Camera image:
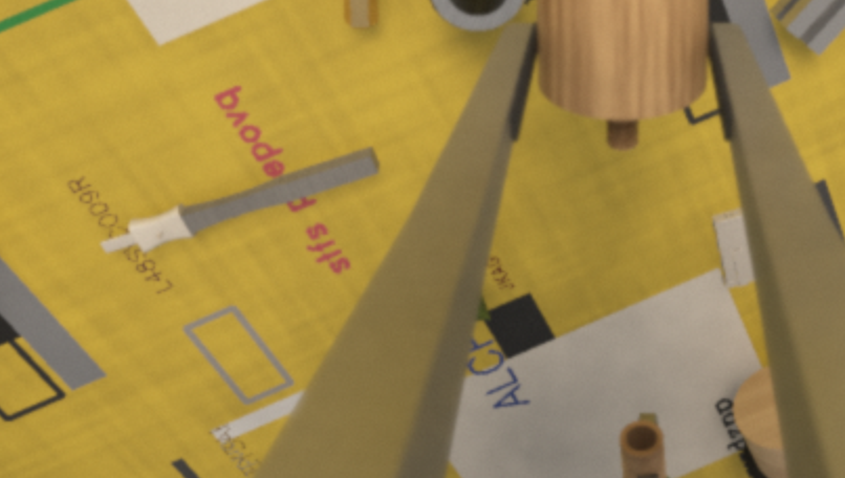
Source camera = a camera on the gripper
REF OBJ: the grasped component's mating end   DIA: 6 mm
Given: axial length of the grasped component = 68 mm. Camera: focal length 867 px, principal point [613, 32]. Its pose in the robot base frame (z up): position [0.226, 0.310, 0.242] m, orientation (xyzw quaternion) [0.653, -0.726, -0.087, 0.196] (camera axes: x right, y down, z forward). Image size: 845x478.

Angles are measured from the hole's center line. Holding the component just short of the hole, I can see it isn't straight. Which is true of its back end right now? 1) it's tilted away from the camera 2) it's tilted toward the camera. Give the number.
2
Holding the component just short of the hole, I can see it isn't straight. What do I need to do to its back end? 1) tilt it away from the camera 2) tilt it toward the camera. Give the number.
1
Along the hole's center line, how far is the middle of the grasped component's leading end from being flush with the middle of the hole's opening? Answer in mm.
62.8 mm
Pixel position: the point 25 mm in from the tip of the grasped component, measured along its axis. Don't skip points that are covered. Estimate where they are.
[622, 17]
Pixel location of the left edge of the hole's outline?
[625, 439]
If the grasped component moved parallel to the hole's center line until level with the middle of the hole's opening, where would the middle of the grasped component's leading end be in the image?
[643, 404]
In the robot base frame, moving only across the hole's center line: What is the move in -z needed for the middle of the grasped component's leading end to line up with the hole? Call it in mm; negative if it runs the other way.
-8.4
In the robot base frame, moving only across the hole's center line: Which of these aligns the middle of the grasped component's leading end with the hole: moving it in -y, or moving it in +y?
+y
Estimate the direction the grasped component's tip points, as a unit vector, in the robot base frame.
[-1.00, 0.06, -0.02]
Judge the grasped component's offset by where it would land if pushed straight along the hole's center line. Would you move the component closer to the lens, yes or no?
Yes
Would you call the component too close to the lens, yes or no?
No
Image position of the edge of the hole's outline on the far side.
[640, 425]
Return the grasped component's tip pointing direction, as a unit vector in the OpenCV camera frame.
[0.01, 0.91, 0.41]
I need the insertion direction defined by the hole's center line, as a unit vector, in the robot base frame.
[-1.00, 0.00, 0.03]
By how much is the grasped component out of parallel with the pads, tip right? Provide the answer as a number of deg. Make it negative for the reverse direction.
0.0
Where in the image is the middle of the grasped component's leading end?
[622, 142]
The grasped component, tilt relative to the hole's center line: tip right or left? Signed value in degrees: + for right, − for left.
-3.7
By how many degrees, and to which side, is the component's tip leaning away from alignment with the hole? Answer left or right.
3.7 degrees, left
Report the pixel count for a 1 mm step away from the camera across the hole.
4.0
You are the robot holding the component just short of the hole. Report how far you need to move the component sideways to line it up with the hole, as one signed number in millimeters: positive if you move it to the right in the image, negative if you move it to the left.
-1.0 mm
